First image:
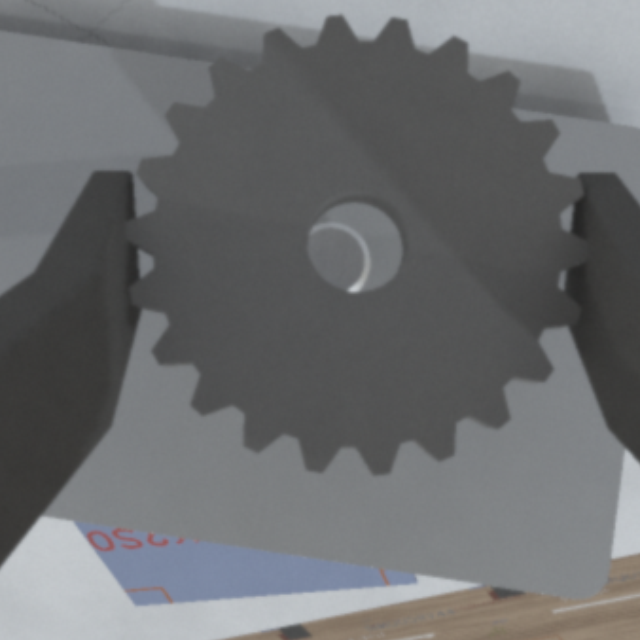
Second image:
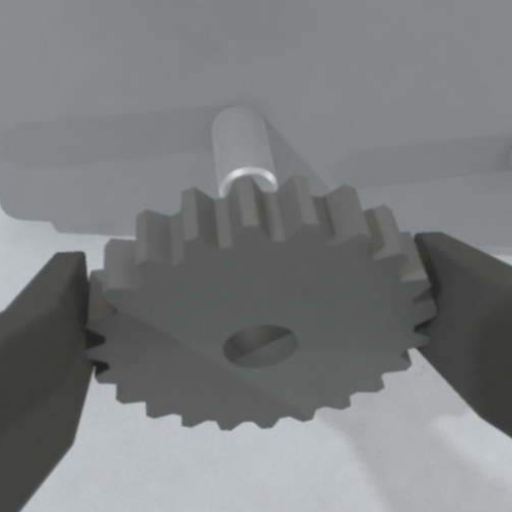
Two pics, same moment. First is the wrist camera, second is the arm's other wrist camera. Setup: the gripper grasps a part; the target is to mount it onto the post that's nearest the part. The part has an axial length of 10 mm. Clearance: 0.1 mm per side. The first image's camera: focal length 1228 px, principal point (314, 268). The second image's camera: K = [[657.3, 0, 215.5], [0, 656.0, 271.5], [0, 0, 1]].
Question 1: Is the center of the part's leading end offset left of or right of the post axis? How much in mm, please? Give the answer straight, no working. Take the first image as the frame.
2.5 mm right
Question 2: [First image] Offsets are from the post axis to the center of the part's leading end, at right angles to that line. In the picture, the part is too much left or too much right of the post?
Too much right
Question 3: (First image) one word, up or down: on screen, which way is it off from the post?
down
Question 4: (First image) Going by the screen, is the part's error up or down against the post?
The error is down on the screen.
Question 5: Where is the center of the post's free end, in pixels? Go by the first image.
(330, 260)
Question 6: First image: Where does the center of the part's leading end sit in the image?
(354, 250)
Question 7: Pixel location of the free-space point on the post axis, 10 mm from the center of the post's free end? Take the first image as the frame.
(332, 253)
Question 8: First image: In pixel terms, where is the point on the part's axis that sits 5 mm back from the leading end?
(356, 245)
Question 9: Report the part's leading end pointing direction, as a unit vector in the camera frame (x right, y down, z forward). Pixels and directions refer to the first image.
[-0.01, 0.10, 1.00]
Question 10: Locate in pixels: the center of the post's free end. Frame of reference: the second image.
(248, 193)
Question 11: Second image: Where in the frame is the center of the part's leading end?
(253, 300)
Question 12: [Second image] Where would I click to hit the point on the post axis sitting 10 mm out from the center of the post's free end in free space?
(254, 228)
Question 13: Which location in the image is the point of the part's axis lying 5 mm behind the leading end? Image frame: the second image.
(257, 323)
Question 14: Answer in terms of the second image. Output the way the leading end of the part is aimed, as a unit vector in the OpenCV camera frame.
[-0.08, -0.75, 0.66]
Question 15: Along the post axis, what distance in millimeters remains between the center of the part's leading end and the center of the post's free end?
28.9 mm
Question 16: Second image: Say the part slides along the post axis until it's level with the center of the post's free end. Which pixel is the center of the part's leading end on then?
(236, 187)
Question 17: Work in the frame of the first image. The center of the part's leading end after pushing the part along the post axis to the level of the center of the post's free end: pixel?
(347, 271)
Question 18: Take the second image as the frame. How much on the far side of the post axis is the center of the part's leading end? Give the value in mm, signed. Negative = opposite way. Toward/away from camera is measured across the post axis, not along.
-1.9
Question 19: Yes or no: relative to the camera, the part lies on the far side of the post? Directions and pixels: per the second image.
No
